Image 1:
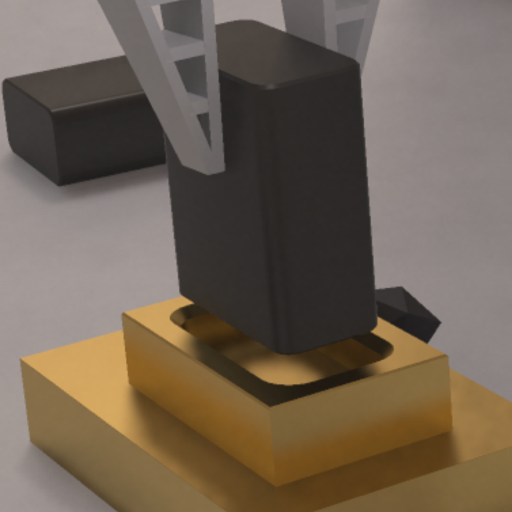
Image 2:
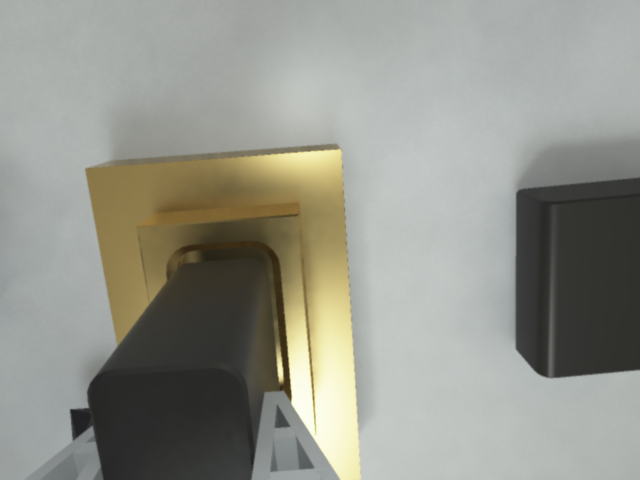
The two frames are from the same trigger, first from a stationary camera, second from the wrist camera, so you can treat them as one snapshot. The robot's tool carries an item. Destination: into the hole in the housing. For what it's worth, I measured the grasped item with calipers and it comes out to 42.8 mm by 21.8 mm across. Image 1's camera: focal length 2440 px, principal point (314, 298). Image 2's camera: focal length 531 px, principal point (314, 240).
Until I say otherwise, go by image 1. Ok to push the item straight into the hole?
Yes. It's lined up and straight, so guide it straight in.

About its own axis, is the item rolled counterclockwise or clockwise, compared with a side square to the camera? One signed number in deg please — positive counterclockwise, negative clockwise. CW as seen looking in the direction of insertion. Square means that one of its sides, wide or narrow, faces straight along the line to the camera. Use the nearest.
+28
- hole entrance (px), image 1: (279, 332)
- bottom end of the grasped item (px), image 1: (276, 310)
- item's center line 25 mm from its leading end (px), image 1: (265, 183)
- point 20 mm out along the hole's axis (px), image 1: (270, 232)
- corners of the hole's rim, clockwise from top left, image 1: (171, 313), (274, 285), (393, 352), (284, 384)
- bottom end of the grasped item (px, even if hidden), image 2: (229, 346)
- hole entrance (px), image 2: (231, 337)
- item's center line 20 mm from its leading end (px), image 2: (216, 391)
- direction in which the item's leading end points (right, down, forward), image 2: [-0.02, -0.25, 0.97]
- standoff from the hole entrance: 4.4 mm
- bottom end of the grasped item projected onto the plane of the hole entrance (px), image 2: (231, 338)
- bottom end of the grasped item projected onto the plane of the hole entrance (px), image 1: (278, 331)
